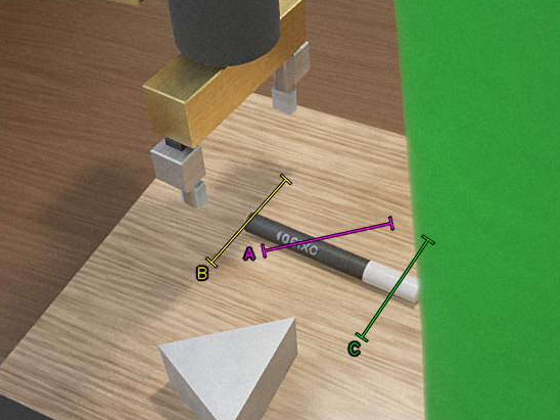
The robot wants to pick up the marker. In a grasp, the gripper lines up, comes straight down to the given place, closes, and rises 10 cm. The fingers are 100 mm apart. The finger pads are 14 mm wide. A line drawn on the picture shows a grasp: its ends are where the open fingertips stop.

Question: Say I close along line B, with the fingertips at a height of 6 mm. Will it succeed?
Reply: Yes.
